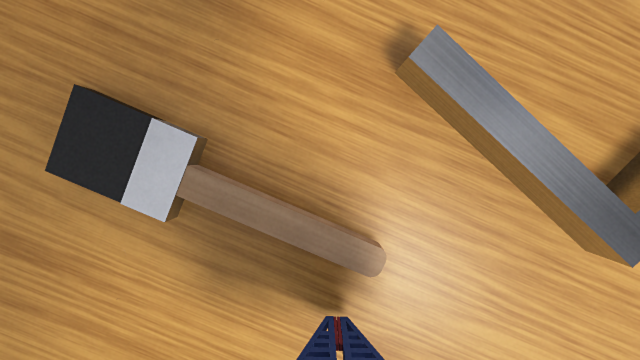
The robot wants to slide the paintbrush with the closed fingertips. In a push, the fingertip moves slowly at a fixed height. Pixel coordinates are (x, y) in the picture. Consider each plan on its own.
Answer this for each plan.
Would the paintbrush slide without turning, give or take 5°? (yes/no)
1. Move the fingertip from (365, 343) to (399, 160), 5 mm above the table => no
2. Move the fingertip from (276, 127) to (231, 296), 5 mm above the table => no
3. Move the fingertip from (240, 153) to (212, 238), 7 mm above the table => no
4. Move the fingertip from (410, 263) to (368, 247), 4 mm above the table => yes
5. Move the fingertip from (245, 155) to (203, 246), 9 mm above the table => no
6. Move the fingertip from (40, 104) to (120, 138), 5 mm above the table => yes
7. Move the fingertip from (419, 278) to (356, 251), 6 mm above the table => yes
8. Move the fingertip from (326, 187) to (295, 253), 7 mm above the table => no
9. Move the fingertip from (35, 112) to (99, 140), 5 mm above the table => yes
